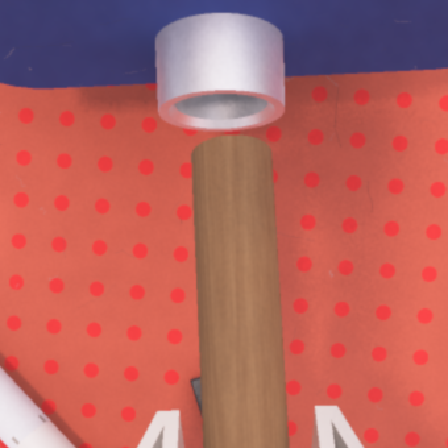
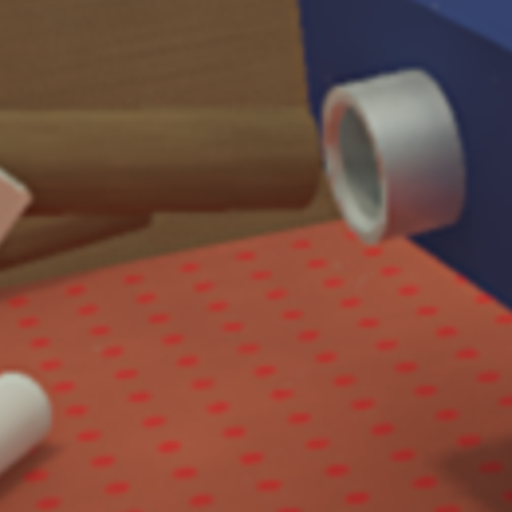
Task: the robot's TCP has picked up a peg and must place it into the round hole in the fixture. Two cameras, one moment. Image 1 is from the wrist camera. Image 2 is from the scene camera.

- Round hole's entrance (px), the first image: (221, 112)
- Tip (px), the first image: (231, 155)
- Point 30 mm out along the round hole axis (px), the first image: (227, 277)
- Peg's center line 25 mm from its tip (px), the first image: (238, 290)
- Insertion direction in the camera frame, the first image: [-0.03, -1.00, -0.07]
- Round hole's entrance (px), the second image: (353, 165)
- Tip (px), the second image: (300, 158)
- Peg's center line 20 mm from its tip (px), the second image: (172, 160)
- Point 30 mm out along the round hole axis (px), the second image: (161, 211)
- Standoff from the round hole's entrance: 8.8 mm
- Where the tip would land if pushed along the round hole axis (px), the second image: (356, 145)
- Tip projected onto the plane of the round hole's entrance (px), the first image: (229, 105)
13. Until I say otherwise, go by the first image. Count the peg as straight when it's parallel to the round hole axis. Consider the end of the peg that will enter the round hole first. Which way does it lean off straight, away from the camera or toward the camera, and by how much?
Away from the camera, 13°
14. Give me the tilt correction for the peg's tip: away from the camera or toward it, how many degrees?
Toward the camera, 13°
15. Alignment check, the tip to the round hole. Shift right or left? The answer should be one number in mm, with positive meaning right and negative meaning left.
-1.5
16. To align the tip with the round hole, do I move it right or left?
Left
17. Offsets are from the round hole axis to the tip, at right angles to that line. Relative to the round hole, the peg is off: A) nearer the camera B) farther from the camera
A
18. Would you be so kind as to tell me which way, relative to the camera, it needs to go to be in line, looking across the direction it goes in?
Away from the camera
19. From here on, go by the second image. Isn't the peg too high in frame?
Yes
